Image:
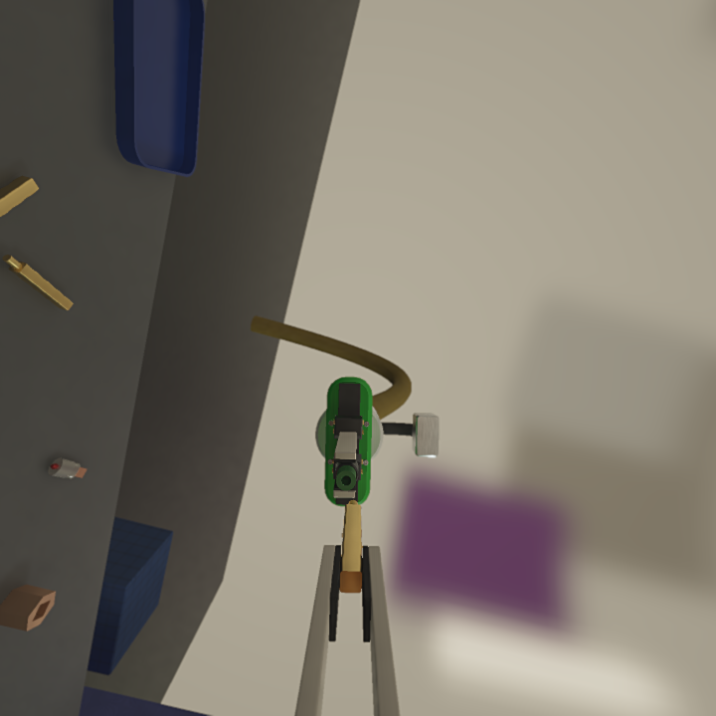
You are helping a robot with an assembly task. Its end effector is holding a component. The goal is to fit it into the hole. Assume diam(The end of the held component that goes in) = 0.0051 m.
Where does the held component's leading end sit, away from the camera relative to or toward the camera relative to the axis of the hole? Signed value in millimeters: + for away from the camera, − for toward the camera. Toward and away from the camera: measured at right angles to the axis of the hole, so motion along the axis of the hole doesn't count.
1.8
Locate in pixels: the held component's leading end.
[353, 504]
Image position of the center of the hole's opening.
[346, 480]
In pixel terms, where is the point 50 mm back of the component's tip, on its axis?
[351, 565]
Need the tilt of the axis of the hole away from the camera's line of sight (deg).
20.9°
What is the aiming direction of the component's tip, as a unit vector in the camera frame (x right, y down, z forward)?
[0.00, -0.01, 1.00]
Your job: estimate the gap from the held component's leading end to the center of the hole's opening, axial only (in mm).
27.2 mm
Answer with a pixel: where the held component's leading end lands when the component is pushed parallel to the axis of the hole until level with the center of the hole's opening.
[353, 484]
